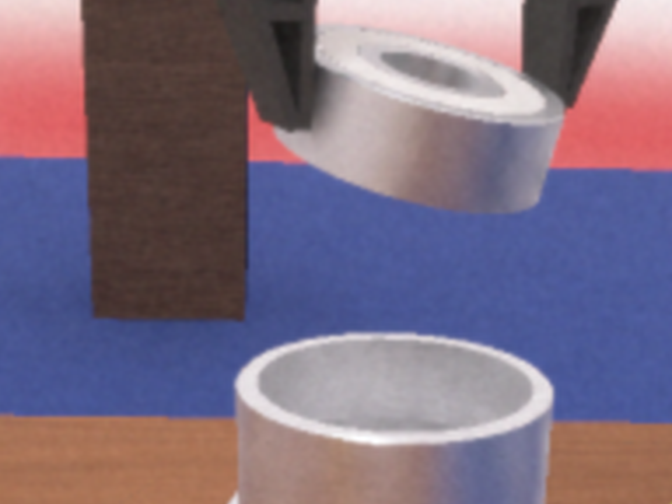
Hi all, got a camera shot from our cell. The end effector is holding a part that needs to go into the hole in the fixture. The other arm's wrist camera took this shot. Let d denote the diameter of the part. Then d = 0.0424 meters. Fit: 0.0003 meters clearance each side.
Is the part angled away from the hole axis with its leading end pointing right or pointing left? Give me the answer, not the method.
left
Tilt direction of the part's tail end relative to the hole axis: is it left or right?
right
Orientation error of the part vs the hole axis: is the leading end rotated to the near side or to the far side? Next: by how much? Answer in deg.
far side, 3.9°
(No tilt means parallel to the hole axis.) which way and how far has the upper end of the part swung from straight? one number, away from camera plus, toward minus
-3.9°
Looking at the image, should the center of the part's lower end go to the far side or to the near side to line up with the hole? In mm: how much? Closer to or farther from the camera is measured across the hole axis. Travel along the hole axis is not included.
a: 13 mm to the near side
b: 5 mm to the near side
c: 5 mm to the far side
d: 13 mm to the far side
a
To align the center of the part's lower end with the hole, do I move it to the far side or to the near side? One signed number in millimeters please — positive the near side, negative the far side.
13
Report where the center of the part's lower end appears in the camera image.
(407, 158)
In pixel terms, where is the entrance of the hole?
(395, 382)
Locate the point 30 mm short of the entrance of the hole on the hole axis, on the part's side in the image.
(402, 190)
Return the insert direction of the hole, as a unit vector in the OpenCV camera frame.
[-0.03, 0.92, 0.40]
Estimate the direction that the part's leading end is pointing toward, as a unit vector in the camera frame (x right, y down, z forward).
[-0.25, 0.86, 0.45]
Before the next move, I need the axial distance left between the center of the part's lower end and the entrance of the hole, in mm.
32 mm
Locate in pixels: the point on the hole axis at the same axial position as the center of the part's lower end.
(402, 177)
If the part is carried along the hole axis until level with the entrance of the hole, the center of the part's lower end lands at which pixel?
(399, 356)
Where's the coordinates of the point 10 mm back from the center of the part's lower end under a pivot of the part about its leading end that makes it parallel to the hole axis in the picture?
(409, 93)
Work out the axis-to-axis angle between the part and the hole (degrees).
13.6°
